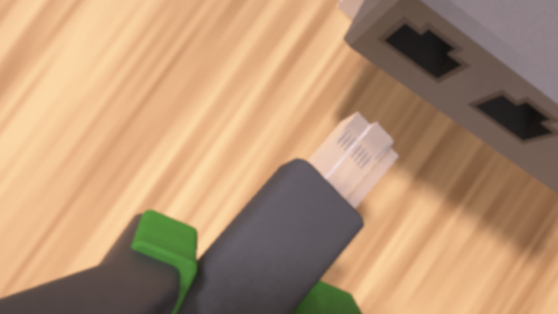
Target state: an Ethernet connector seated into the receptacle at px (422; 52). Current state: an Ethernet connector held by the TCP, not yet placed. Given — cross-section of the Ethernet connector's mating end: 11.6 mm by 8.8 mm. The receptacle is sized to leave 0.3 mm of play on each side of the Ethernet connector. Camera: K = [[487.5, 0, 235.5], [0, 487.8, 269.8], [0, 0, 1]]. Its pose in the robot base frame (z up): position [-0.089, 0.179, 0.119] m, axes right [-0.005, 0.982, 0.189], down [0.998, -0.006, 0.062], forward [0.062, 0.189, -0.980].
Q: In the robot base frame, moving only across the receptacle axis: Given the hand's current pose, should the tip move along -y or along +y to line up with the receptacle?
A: -y
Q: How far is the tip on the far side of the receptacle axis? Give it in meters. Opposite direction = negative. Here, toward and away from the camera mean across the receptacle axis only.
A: 0.011
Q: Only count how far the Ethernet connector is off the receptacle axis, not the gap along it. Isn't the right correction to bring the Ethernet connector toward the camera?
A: Yes
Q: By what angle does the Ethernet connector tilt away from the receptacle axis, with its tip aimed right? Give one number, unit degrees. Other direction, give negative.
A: 11
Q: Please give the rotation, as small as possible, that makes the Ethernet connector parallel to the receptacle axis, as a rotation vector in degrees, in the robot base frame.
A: [2, 4, 13]
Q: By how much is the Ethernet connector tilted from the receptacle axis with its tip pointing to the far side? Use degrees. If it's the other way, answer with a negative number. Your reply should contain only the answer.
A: 8
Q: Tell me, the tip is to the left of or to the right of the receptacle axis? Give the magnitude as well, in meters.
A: 0.001 m left
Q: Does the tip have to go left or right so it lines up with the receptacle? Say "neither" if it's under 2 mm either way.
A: neither
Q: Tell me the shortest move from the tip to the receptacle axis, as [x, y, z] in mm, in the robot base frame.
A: [-1.3, -2.4, 11.2]
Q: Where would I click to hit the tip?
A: (370, 137)
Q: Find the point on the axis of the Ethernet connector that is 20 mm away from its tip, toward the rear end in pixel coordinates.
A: (305, 213)
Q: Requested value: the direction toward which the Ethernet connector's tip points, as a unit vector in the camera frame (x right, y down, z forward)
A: [0.65, -0.75, 0.15]
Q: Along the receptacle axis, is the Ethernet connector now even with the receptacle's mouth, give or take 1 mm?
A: No
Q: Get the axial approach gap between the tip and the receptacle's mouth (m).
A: 0.013
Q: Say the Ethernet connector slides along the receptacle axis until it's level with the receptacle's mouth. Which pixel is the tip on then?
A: (400, 81)
